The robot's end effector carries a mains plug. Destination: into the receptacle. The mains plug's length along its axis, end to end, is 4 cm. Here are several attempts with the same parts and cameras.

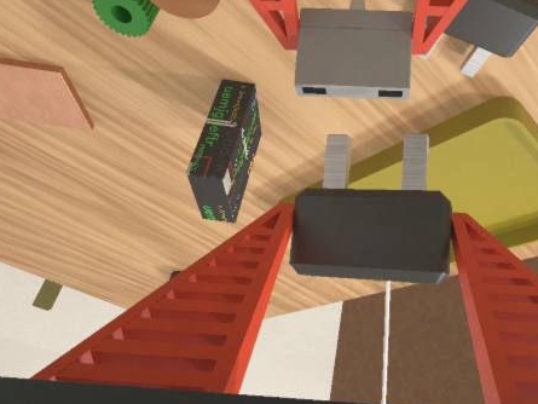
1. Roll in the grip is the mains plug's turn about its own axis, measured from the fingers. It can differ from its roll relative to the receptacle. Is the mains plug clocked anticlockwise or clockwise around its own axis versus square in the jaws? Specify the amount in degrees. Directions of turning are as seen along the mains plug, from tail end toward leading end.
anticlockwise, 12.1°

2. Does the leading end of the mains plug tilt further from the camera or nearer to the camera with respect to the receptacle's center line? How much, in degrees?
nearer, 0.1°

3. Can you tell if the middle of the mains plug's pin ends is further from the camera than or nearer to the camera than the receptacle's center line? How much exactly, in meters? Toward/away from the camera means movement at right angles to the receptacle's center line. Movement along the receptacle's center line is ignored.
nearer, 0.002 m
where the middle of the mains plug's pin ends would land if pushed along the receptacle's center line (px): [379, 91]
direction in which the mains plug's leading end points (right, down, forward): [0.07, -0.98, 0.17]

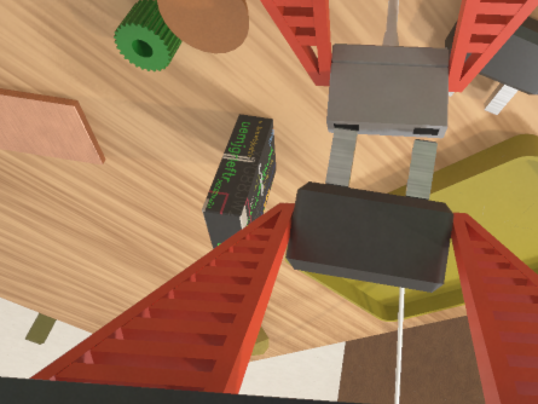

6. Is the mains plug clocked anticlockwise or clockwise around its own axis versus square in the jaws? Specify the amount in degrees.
anticlockwise, 0.5°

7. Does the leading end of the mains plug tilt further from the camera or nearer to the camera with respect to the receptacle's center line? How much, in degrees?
nearer, 9.2°

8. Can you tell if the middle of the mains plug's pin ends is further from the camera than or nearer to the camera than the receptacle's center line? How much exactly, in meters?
0.000 m
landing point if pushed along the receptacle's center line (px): [386, 129]
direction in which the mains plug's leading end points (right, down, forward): [0.16, -0.98, 0.08]

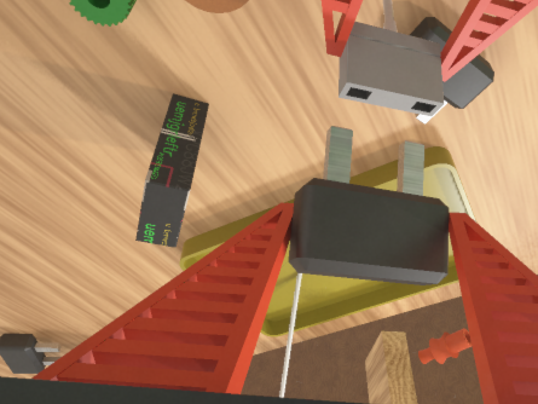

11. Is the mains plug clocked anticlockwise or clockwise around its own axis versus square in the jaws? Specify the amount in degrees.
clockwise, 21.6°

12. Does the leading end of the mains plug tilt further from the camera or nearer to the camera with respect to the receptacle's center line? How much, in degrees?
nearer, 6.4°

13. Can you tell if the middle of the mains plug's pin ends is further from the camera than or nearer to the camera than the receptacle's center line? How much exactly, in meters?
nearer, 0.008 m
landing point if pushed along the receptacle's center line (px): [376, 85]
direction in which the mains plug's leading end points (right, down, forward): [0.06, -0.97, 0.24]

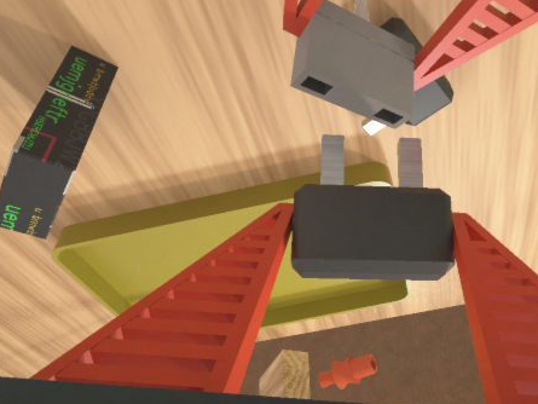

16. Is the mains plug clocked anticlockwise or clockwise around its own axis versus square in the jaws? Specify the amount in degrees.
clockwise, 5.3°

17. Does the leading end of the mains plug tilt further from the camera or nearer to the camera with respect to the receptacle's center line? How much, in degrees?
nearer, 2.2°

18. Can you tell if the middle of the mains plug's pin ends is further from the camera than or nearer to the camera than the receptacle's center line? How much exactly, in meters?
further, 0.016 m
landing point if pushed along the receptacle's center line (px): [371, 135]
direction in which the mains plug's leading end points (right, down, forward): [0.01, -0.94, 0.33]

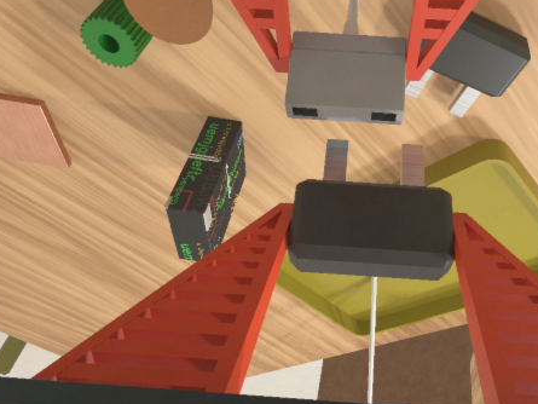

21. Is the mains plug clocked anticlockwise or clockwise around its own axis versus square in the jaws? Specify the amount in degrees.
clockwise, 2.3°

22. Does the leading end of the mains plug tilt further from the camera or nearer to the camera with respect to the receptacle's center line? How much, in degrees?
further, 13.0°

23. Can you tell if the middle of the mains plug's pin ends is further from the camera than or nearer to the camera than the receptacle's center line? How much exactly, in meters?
further, 0.010 m
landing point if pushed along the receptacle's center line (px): [375, 132]
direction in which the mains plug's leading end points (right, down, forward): [0.06, -0.86, 0.51]

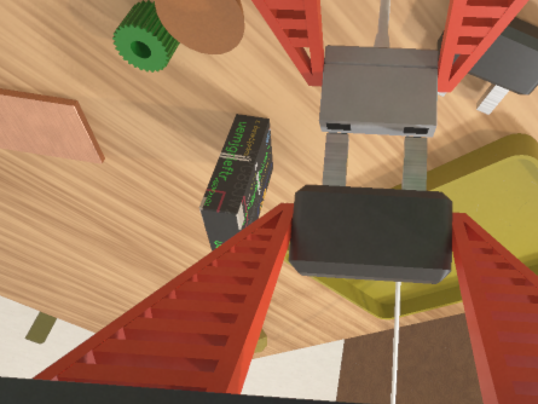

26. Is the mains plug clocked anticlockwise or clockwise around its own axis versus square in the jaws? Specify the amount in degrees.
0.0°

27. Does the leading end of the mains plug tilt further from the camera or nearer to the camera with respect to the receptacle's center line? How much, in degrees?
0.0°

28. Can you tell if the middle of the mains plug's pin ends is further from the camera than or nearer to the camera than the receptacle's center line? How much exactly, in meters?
0.000 m
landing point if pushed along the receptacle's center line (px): [377, 128]
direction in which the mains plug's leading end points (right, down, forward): [0.06, -0.97, 0.24]

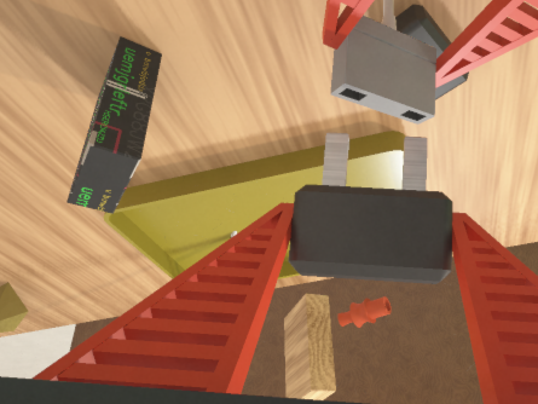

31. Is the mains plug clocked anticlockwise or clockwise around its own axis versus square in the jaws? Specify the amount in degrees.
0.0°

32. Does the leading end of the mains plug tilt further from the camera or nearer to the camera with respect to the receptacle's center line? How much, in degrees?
0.0°

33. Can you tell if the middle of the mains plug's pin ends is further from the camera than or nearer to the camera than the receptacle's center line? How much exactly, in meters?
nearer, 0.004 m
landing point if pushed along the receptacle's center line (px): [378, 98]
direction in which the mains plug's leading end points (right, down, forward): [0.06, -0.97, 0.24]

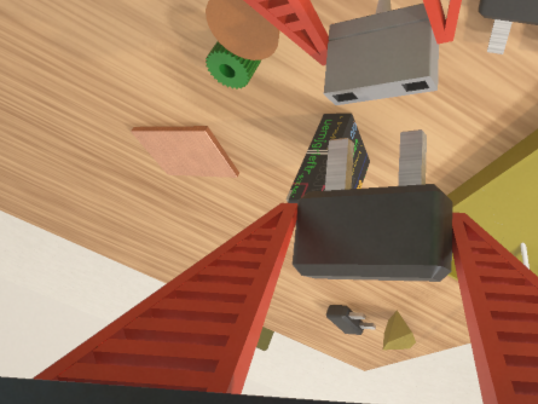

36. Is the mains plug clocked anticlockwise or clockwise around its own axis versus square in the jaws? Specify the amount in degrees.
anticlockwise, 23.2°

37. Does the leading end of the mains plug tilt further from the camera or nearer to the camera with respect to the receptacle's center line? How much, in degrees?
nearer, 0.1°

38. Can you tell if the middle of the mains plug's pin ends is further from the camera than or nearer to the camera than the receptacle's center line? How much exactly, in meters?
0.000 m
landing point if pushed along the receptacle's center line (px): [379, 92]
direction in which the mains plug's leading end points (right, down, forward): [0.06, -0.97, 0.24]
